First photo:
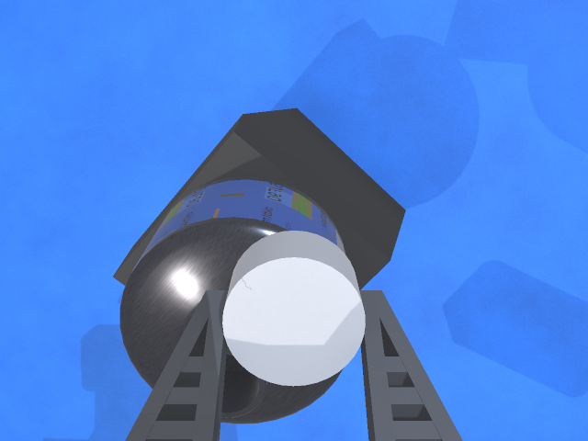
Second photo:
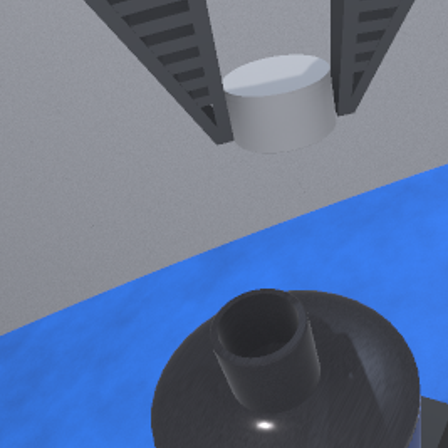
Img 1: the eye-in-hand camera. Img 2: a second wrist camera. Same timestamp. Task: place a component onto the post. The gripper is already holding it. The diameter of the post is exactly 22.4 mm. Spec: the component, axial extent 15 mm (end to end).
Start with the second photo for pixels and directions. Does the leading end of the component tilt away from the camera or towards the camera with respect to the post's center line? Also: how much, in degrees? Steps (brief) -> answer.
Leading end at (284, 128)
10 mm back along its center line: (278, 91)
If it were straight, that would be at (277, 93)
The difference has a component of 1.2 px away from the camera
At about 1.84 px/mm, that's 1.2 / 1.84 = 0.7 mm
Its rear end leans asin(0.7 / 10) = 4° that way, so its leading end points towards the camera
So: Towards, 4°
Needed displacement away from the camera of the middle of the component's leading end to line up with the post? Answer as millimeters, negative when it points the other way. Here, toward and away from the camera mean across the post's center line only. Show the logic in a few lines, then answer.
The second photo: leading end at (284, 128), post at (257, 324)
The first photo: leading end at (293, 290), post at (224, 384)
Let g be the gap along the axis, d the offset away from the second photo's camera, and s the offset to the right in the second photo
s ≈ 17.3 mm
In the second photo it looks 43.7 mm out along the axis: 0.67 g + 0.73 d - 0.07 s = 43.7
In the first photo it looks -20.8 mm out along the axis: 0.61 g - 0.78 d - 0.14 s = -20.8
Solving: g = 22.3 mm, d = 41.0 mm
So: -41.0
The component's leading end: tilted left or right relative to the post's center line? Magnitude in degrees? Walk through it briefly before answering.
Leading end at (284, 128)
10 mm back along its center line: (278, 91)
If it were straight, that would be at (277, 93)
The difference has a component of 1.2 px right
At about 4.2 px/mm, that's 1.2 / 4.2 = 0.3 mm
Its rear end leans asin(0.3 / 10) = 2° that way, so its leading end points left
So: Left, 2°
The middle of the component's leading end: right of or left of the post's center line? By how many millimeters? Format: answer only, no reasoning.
Right, 17.3 mm
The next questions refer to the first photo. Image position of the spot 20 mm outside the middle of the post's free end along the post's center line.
(212, 437)
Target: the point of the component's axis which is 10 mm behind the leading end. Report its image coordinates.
(293, 312)
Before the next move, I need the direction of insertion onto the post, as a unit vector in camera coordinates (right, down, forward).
[0.03, -0.37, 0.93]
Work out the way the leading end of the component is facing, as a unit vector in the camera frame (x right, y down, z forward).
[0.00, -0.31, 0.95]
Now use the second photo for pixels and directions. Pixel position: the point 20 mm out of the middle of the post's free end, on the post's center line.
(235, 258)
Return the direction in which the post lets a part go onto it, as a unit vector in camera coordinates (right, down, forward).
[0.14, 0.66, 0.74]
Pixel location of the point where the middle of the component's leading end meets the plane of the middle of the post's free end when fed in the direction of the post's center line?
(299, 198)
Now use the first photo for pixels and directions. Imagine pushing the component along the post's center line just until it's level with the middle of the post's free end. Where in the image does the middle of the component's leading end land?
(296, 245)
